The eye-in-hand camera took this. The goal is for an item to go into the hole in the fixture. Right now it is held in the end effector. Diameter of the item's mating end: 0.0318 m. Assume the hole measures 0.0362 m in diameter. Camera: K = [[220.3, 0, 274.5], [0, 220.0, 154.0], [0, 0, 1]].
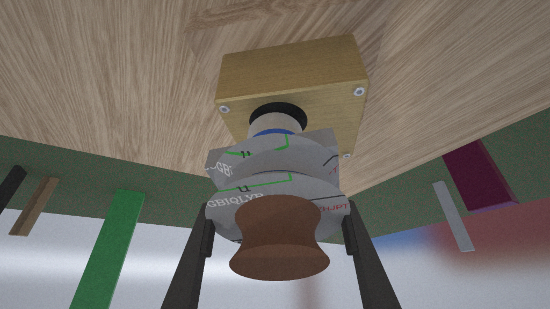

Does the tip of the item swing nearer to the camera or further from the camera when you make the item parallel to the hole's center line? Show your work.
If it were straight, the item would be seen about 53° from end-on
It's seen about 39° from end-on
Its tail end leans 53 - 39 = 14° nearer to the camera, so its tip points further from the camera
Answer: Nearer
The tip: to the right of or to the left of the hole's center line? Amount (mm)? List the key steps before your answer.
Tip at [275, 134], hole at [278, 123]
Gap along the axis ≈ 10.4 mm
Pushed straight in, it lands at [275, 120]
Its miss has a component of 3.3 px to the left
Scale that way ≈ 1.62 px/mm
Offset = 3.3 / 1.62 = 2.0 mm
Answer: Left, 2.0 mm
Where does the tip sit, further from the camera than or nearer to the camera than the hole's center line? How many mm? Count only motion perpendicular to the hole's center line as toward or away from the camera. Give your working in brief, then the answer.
Tip at [275, 134], hole at [278, 123]
Gap along the axis ≈ 10.4 mm
Pushed straight in, it lands at [275, 120]
Its miss has a component of 2.7 px nearer to the camera
Scale that way ≈ 1.06 px/mm
Offset = 2.7 / 1.06 = 2.5 mm
Answer: Nearer, 2.5 mm
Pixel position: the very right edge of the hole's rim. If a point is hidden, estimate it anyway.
[307, 122]
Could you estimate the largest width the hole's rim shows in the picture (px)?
58 px
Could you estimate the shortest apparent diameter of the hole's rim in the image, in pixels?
38 px
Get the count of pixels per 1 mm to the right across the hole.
1.6
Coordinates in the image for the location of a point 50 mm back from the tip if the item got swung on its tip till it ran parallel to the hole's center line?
[275, 219]
